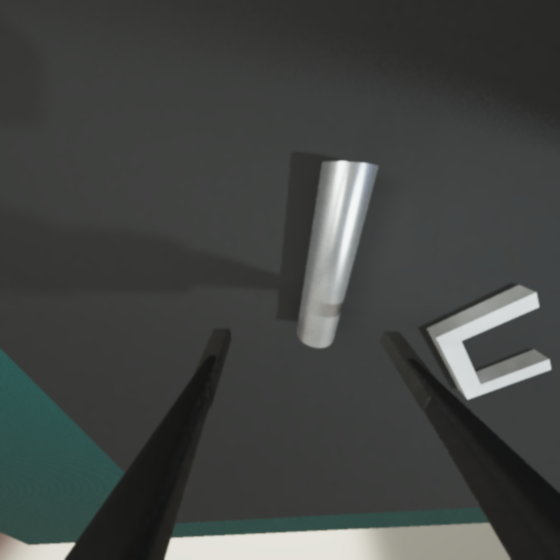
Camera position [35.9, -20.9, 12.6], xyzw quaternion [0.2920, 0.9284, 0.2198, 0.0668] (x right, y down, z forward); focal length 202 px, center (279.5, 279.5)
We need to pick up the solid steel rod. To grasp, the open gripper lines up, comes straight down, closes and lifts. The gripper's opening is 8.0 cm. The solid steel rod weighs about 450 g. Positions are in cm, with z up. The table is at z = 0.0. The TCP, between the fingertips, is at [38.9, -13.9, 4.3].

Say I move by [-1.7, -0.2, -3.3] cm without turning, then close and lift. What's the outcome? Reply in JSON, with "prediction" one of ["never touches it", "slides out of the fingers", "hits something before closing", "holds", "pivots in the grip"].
{"prediction": "holds"}
